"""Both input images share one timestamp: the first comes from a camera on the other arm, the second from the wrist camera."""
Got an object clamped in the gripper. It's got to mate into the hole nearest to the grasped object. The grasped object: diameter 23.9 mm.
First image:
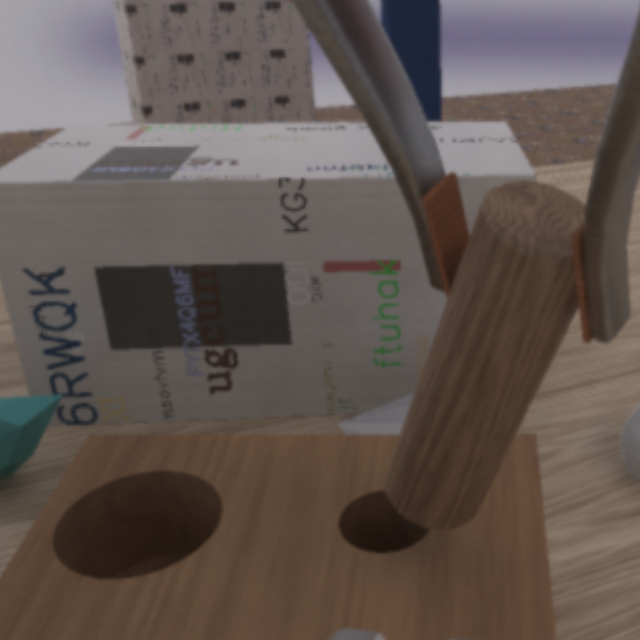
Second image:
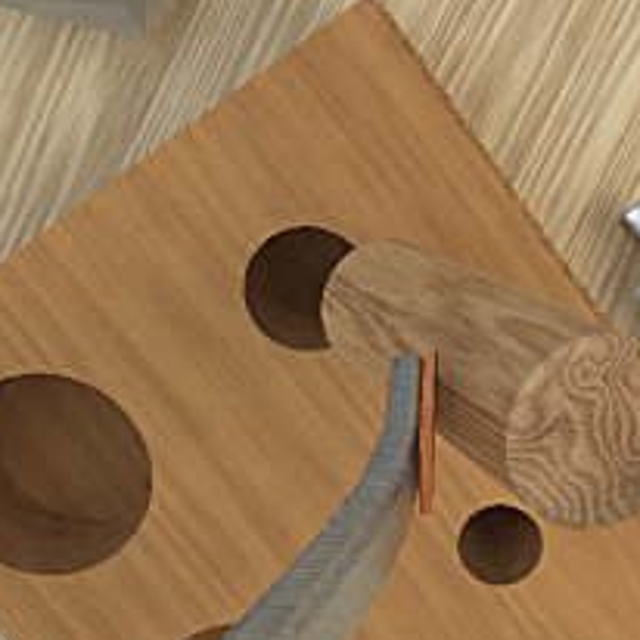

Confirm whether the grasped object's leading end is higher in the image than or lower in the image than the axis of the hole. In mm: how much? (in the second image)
Higher, 0.3 mm

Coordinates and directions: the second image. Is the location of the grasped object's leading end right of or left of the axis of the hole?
Right

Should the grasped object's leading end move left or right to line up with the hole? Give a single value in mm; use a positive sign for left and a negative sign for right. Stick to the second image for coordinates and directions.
15.6

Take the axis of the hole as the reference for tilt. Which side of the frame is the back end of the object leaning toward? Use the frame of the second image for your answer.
Right

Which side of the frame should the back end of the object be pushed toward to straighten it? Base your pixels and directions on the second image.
Left
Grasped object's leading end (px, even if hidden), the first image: [432, 491]
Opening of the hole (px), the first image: [385, 520]
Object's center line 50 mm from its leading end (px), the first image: [493, 345]
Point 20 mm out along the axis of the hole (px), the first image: [381, 458]
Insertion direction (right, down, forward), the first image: [-0.01, 0.85, 0.53]
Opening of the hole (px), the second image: [307, 289]
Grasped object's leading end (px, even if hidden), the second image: [385, 304]
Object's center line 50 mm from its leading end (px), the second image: [495, 370]
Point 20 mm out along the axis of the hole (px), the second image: [294, 309]
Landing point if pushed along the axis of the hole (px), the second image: [390, 287]
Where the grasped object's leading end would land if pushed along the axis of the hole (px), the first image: [434, 543]

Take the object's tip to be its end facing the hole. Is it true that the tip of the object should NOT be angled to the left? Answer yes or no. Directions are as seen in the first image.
yes

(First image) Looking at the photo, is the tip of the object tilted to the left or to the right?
To the left.
